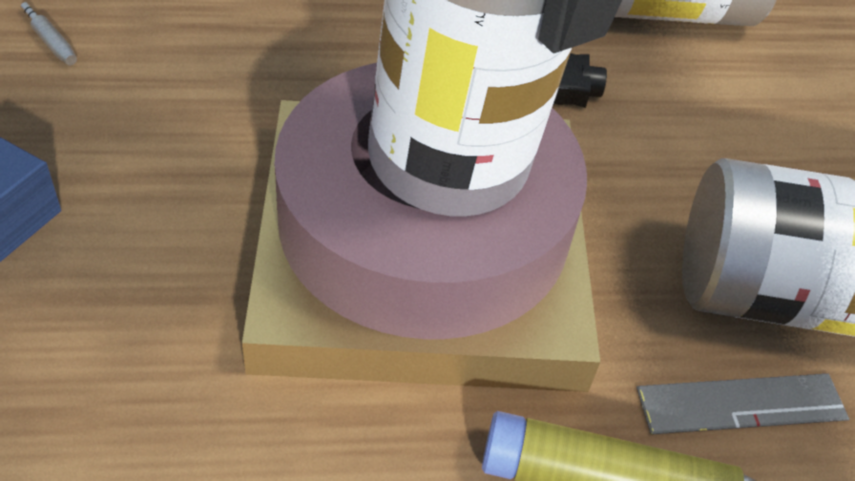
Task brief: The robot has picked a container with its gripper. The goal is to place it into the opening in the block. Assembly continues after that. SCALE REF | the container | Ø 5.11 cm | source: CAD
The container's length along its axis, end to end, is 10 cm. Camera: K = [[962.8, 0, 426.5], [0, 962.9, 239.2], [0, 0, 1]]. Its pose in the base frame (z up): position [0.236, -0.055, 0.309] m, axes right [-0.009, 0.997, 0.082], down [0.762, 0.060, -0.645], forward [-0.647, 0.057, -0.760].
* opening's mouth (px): (434, 148)
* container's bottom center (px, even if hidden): (449, 154)
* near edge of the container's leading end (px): (441, 213)
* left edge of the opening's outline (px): (352, 137)
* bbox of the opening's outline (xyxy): [351, 93, 516, 210]
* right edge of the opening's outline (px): (517, 159)
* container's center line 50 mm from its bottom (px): (475, 35)
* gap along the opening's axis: 2.9 mm
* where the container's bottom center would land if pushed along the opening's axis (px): (448, 160)

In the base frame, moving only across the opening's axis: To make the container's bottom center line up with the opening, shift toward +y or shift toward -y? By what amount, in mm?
-y, 4.4 mm

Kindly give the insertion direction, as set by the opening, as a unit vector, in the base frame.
[0.00, 0.00, -1.00]

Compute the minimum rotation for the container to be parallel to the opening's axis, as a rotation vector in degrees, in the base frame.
[3, -5, 0]

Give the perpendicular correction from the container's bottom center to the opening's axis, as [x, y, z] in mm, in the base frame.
[-5.0, -4.4, 0.0]

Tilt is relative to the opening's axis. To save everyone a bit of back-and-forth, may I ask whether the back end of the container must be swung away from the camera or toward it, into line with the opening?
Away

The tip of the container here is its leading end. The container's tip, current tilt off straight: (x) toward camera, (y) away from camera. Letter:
y

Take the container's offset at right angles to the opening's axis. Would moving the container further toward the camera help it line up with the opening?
No

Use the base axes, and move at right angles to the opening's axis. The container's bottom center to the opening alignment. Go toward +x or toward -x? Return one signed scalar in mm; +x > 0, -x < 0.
-5.0

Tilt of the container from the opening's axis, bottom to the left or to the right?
left

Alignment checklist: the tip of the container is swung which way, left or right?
left
